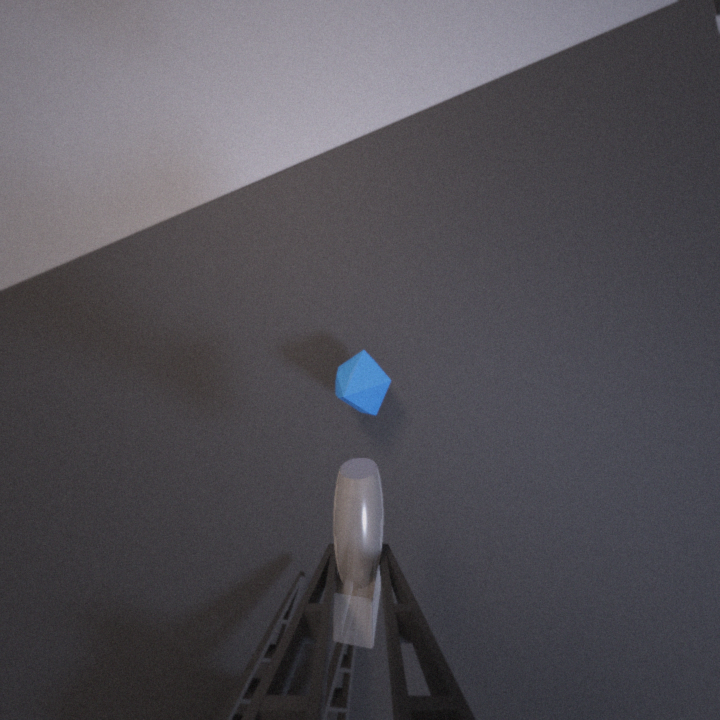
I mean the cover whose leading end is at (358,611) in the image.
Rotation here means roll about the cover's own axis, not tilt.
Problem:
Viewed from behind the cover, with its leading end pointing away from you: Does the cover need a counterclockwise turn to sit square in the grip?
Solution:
Yes
